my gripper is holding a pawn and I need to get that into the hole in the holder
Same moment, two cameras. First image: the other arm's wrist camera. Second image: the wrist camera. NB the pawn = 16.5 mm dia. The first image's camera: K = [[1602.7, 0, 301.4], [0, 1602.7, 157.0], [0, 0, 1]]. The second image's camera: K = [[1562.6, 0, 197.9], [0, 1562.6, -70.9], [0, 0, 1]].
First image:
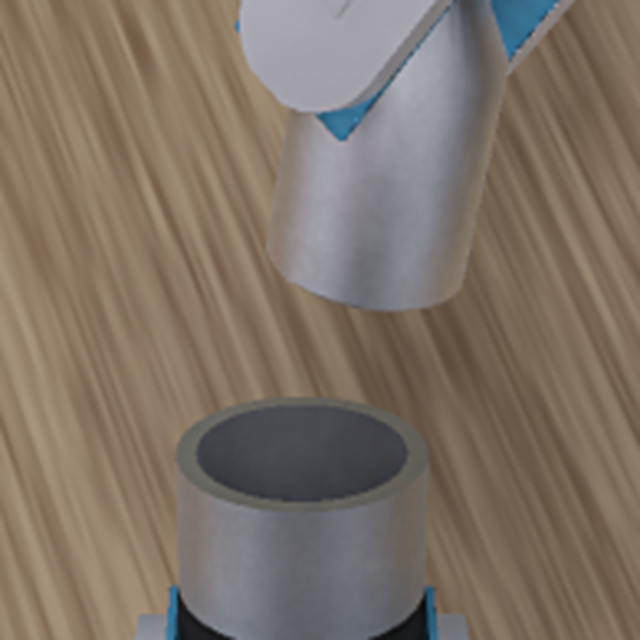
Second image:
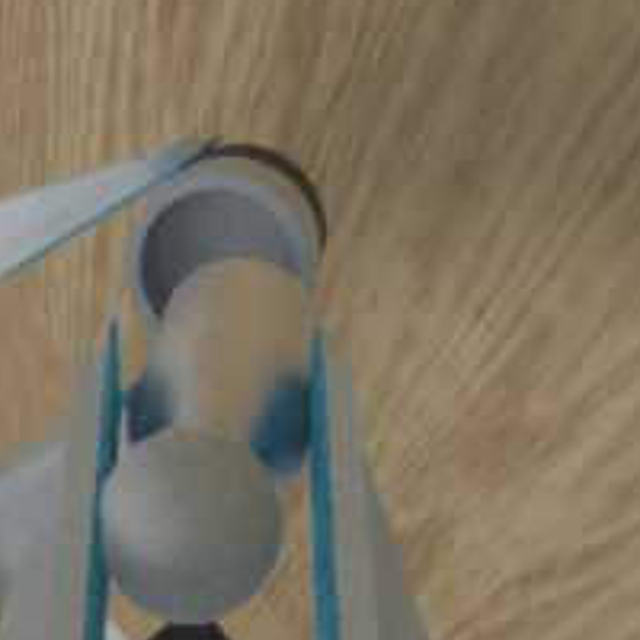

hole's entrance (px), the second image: (217, 268)
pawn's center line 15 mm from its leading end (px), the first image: (395, 97)
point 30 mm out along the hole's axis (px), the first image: (301, 104)
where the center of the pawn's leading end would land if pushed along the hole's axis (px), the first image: (361, 436)
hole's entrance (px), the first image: (301, 450)
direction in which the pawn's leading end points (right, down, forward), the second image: [0.16, -0.20, 0.97]
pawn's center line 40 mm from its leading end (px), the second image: (177, 566)
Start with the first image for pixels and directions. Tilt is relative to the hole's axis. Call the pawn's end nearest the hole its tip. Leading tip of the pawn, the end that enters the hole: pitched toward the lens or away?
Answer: Away
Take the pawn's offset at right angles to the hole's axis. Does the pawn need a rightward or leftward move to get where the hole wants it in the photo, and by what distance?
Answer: Leftward, 5.1 mm
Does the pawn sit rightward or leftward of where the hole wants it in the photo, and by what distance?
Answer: Rightward, 5.1 mm
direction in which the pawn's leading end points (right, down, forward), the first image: [-0.15, 0.91, 0.39]
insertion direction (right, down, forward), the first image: [0.00, 0.96, 0.28]
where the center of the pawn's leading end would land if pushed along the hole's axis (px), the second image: (261, 295)
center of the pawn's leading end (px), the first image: (363, 265)
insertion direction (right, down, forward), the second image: [0.15, -0.01, 0.99]
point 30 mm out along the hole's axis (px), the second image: (173, 340)
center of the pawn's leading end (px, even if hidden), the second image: (244, 332)
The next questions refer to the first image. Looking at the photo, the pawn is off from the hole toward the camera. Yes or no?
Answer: No
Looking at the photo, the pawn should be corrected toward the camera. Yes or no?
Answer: Yes
